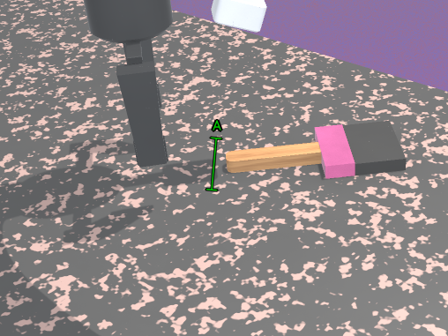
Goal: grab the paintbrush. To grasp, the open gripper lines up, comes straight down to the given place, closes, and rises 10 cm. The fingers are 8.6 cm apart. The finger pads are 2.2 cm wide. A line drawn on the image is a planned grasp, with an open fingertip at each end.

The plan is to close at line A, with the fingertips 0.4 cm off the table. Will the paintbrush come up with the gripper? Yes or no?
No
